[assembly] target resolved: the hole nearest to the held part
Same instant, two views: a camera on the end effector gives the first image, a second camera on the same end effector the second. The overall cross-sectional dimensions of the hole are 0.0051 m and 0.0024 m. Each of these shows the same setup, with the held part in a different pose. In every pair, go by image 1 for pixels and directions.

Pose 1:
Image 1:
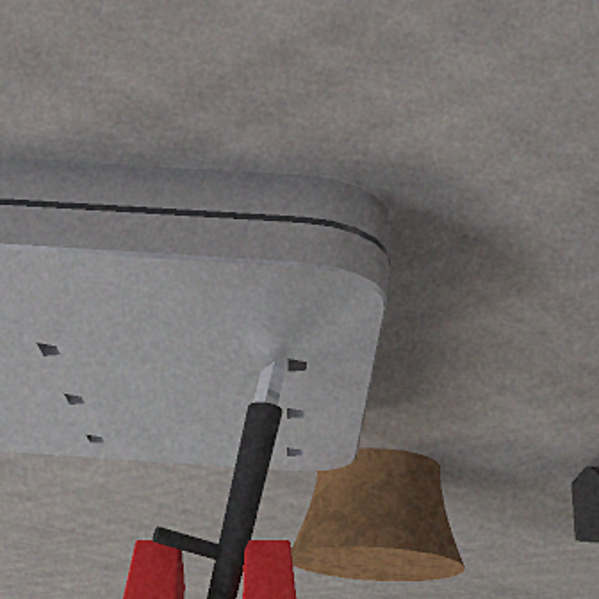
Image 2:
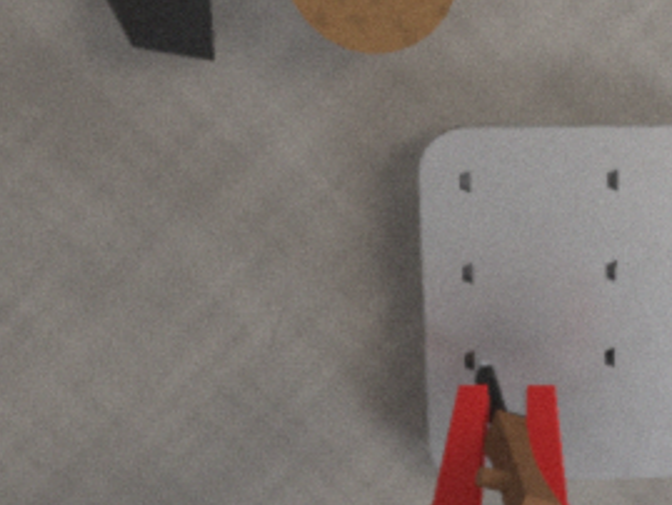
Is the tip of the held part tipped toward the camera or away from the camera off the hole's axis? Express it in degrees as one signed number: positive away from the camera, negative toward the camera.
0
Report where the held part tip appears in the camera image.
(274, 367)
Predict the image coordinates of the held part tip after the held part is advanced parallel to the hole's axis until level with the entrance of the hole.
(275, 360)
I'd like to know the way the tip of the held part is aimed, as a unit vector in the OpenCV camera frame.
[0.21, -0.91, 0.36]
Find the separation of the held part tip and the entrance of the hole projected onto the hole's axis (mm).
0.9 mm

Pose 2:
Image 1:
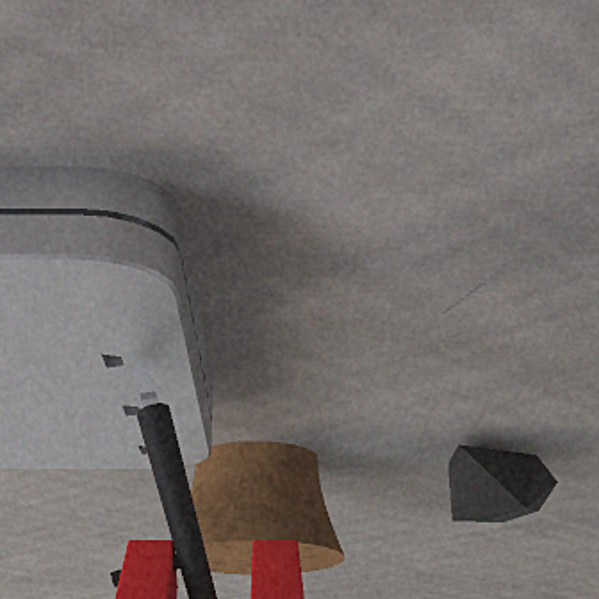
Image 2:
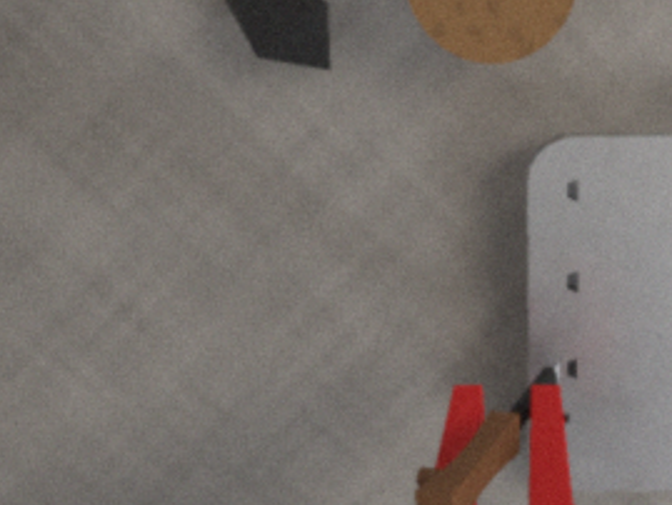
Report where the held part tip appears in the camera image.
(141, 369)
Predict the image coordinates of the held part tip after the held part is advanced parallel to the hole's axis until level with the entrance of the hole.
(142, 361)
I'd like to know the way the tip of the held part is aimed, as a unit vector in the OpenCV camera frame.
[-0.28, -0.90, 0.34]
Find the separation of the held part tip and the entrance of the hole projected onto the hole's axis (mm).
1.1 mm

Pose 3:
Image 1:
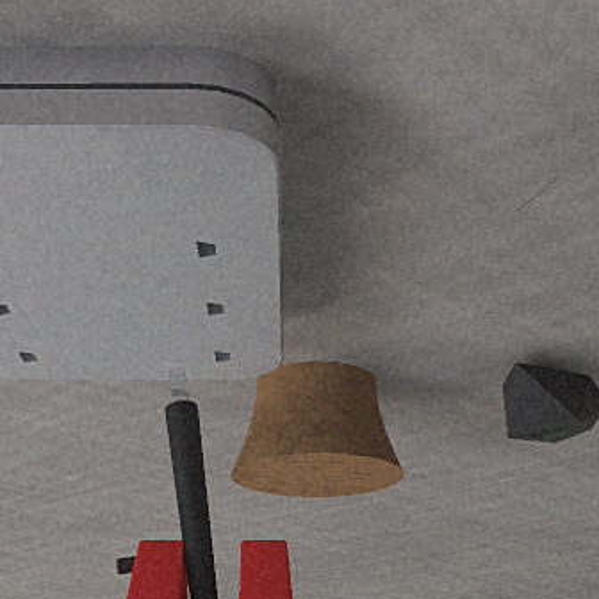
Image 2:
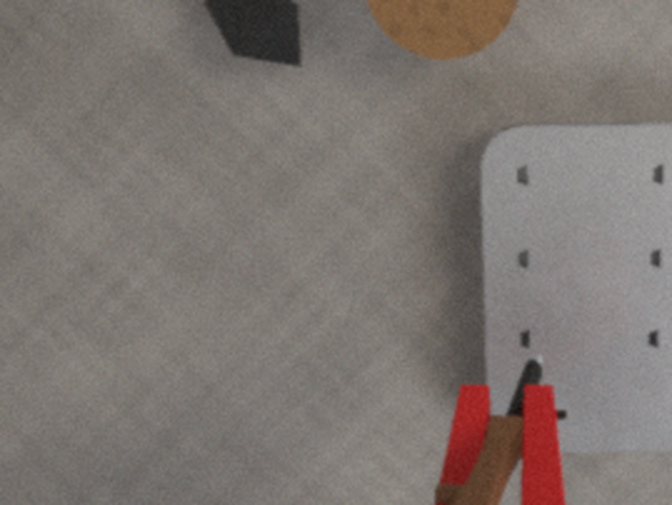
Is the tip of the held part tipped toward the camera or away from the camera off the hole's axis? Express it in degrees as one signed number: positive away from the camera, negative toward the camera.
4
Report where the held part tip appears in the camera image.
(176, 367)
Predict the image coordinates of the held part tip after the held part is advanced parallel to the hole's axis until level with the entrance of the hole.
(180, 251)
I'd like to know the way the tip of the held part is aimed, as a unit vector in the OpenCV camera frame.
[-0.15, -0.90, 0.42]
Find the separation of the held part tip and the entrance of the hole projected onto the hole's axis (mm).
16.3 mm

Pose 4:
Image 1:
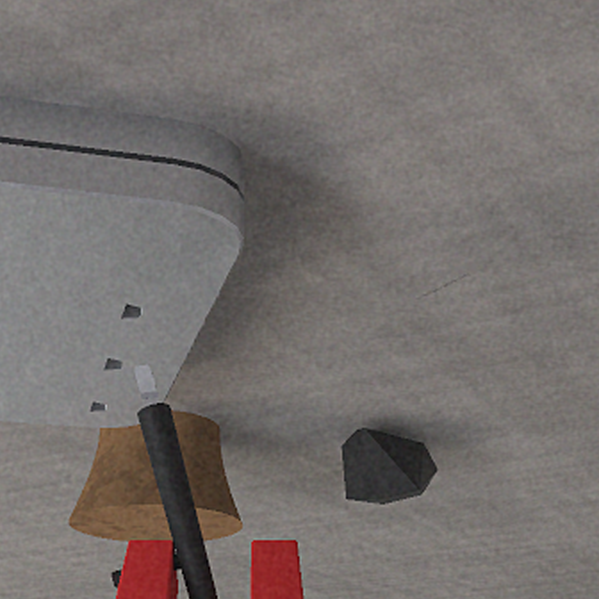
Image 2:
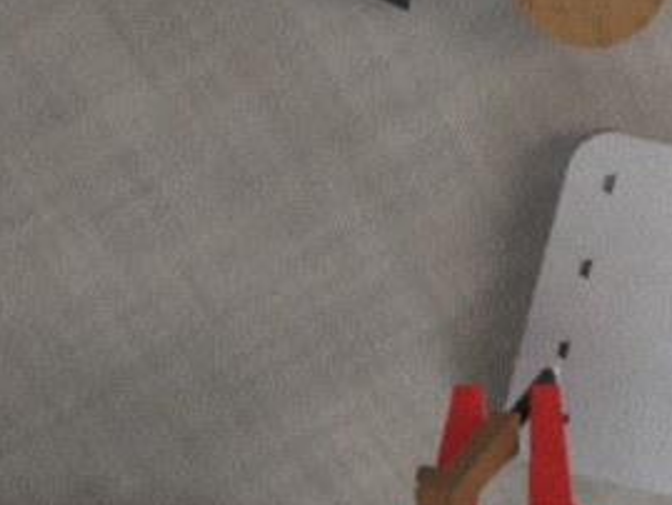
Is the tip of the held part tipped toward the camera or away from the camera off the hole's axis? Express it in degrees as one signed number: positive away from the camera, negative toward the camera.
0
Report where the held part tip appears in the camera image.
(142, 369)
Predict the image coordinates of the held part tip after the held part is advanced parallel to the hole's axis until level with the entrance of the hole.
(145, 305)
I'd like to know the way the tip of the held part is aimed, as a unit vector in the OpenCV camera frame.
[-0.28, -0.90, 0.33]
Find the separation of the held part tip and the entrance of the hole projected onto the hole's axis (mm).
8.6 mm

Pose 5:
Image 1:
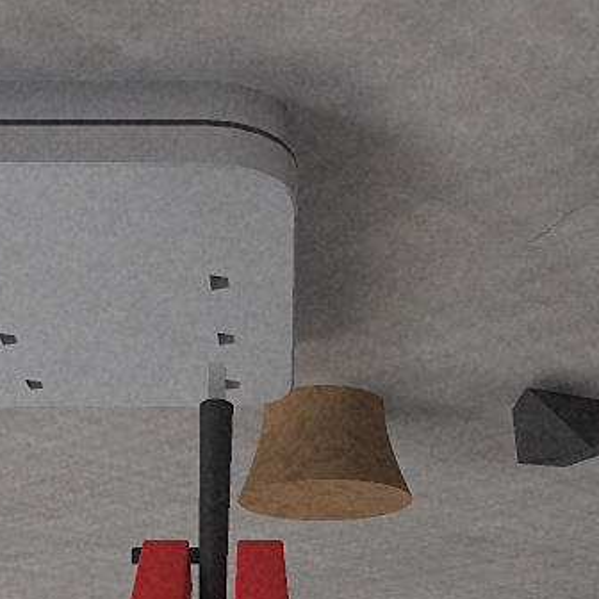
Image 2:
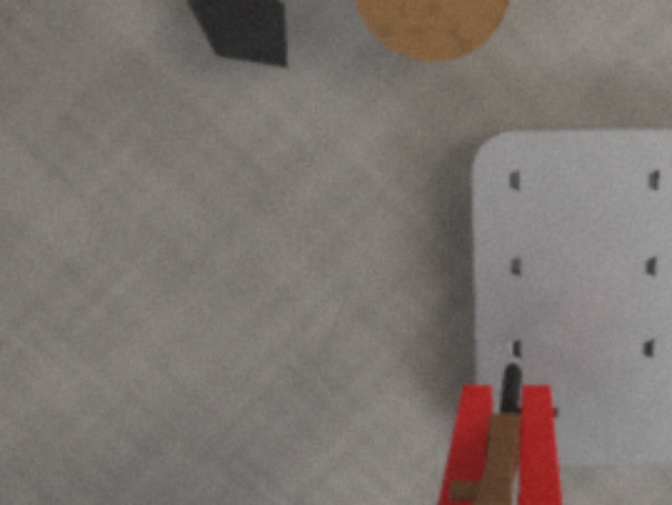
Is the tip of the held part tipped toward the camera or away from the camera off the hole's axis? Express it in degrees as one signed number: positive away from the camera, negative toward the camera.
0
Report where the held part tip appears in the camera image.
(217, 363)
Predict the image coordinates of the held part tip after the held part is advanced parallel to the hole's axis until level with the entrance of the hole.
(219, 282)
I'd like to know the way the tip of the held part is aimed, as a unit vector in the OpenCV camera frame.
[0.00, -0.93, 0.38]
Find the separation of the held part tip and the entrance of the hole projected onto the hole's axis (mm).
11.1 mm
